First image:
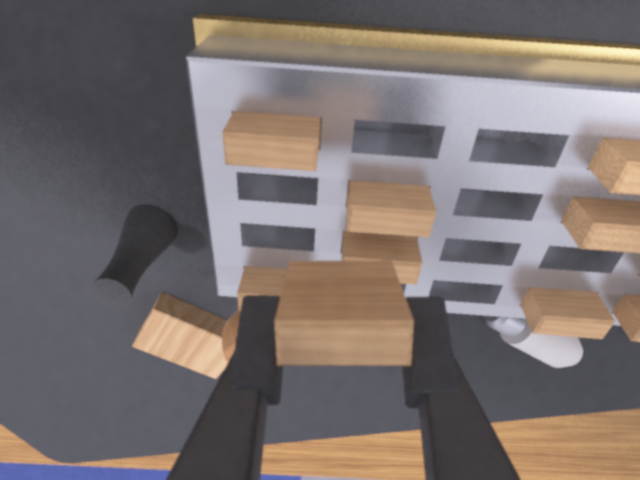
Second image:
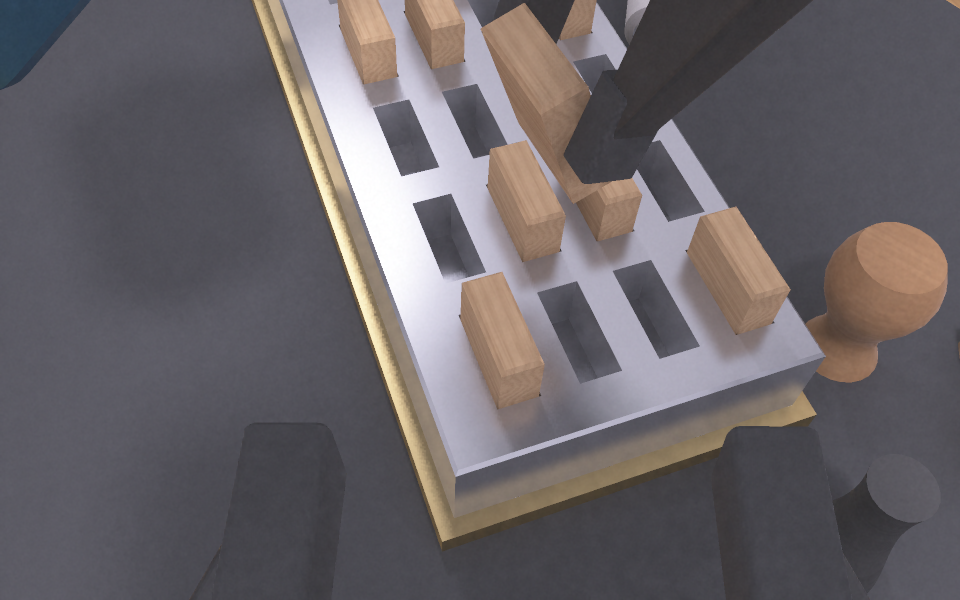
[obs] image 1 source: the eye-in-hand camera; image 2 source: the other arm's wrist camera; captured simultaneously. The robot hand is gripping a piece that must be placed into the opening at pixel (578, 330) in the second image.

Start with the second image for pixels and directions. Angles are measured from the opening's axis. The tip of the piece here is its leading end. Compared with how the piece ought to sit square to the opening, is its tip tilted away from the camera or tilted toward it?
Away from the camera

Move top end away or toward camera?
away

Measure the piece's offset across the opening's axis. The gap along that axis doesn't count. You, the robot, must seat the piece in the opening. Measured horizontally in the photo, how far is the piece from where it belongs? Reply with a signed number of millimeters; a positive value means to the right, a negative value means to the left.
-9.7 mm

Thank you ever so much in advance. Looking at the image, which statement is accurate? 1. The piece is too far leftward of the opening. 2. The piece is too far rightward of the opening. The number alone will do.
1

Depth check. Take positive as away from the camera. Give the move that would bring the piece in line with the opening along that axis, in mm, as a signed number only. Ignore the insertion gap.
-17.4

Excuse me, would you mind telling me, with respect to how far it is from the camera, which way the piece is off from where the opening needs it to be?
Too far from the camera

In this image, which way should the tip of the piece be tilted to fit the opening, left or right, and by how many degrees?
Left, 16 degrees

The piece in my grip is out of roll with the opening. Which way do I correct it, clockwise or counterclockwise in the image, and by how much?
Clockwise, by 5°.

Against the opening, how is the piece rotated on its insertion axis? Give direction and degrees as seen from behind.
Anticlockwise 5°

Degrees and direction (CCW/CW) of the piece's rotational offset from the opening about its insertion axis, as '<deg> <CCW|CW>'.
5 CCW
